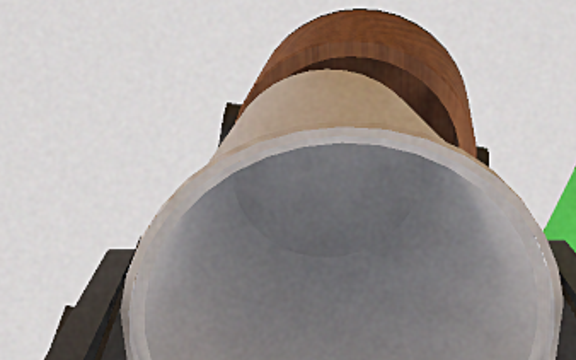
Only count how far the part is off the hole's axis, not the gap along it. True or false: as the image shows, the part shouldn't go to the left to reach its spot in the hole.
True

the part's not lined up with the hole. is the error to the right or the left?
to the left

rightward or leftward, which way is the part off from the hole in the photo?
leftward

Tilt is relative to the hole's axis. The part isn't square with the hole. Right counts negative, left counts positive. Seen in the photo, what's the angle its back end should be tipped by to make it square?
7°

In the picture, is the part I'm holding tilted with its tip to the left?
Yes

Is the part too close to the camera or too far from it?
Too far

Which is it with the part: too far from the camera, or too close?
Too far from the camera, 1.1 mm.

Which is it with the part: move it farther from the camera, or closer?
Move it closer to the camera, 1.1 mm.

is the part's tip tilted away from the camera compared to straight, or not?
yes
